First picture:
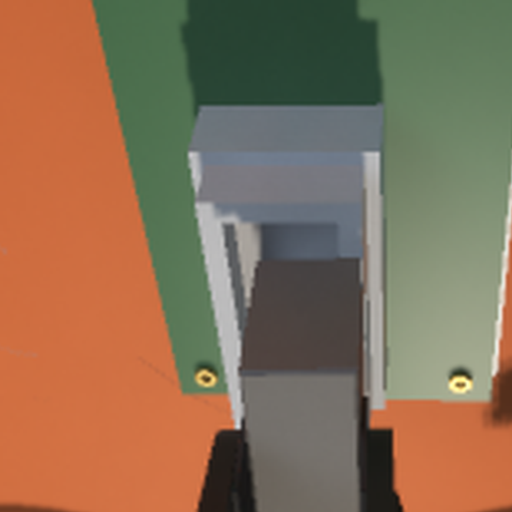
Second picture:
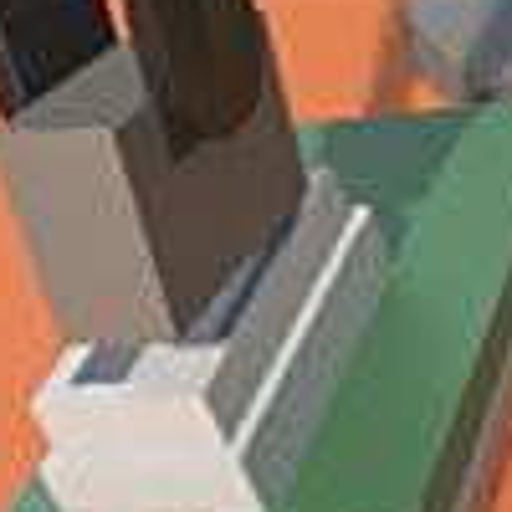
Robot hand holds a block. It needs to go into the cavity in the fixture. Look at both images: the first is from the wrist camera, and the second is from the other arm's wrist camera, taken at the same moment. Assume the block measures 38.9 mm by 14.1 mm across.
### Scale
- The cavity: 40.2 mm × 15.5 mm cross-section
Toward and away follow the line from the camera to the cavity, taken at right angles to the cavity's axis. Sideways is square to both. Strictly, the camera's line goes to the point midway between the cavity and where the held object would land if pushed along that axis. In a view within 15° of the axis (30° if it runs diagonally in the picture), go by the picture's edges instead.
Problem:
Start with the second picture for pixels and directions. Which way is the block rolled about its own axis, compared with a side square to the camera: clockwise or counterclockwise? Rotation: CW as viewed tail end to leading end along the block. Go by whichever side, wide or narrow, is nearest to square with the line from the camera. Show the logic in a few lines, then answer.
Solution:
Across its leading end, its midline runs from [147, 265] to [247, 262]
Square to the camera, that would run from [141, 278] to [251, 249]
So it's rolled about 32° clockwise
=> clockwise
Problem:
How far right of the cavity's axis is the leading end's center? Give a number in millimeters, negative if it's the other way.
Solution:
0.9
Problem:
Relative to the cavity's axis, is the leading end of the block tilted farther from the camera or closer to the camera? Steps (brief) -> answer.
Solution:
If it were straight, the block would be seen about 61° from end-on
It's seen about 67° from end-on
Its tail end leans 67 - 61 = 6° farther from the camera, so its leading end points closer to the camera
=> closer
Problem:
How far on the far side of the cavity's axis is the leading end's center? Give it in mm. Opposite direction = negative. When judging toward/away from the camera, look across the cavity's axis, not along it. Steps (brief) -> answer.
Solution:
The second picture: leading end at [197, 263], cavity at [194, 276]
The first picture: leading end at [316, 373], cavity at [291, 333]
Let g be the gap along the axis, d the offset away from the second picture's camera, and s the offset to the right in the second picture
s ≈ 0.9 mm
In the second picture it looks 1.2 mm out along the axis: 0.87 g + 0.5 d = 1.2
In the first picture it looks 5.3 mm out along the axis: 0.7 g - 0.49 d - 0.52 s = 5.3
Solving: g = 4.5 mm, d = -5.4 mm
=> -5.4
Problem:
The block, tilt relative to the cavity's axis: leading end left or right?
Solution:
left
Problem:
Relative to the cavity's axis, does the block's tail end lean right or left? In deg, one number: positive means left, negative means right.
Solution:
-8
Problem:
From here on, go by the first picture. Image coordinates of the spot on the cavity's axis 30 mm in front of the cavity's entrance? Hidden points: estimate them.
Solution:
[266, 496]
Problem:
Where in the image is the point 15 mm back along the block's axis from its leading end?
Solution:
[311, 440]
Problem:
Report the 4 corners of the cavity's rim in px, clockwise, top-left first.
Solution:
[221, 222], [337, 222], [348, 425], [253, 422]
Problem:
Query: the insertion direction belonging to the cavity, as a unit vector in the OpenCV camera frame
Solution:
[0.10, -0.78, 0.62]
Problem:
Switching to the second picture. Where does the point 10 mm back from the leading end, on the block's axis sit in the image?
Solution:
[174, 189]
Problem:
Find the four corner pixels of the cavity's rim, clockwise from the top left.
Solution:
[200, 190], [304, 181], [186, 378], [66, 386]
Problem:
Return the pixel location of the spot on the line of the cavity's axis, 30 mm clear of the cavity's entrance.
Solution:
[93, 68]
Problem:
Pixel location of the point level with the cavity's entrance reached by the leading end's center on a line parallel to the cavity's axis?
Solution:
[210, 292]
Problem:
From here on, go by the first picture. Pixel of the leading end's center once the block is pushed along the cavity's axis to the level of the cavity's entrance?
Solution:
[319, 352]
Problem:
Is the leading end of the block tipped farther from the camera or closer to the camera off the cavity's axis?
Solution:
farther
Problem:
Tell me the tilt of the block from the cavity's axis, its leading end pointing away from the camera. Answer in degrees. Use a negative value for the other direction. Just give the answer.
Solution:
10
